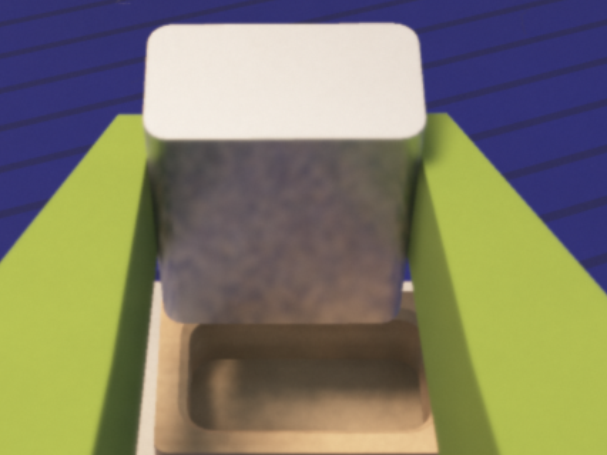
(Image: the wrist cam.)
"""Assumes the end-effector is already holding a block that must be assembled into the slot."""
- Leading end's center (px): [281, 269]
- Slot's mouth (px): [307, 368]
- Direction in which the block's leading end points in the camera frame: [0.01, 0.63, 0.78]
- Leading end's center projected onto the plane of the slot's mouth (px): [280, 324]
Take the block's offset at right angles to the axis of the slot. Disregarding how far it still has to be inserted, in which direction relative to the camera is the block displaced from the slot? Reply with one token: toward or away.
away
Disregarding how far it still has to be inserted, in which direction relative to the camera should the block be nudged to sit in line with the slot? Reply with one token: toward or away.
toward
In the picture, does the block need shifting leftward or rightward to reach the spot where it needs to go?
It needs shifting rightward.
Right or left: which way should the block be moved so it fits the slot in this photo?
right
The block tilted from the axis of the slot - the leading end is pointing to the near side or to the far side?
Far side
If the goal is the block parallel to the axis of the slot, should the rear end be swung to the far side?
Yes
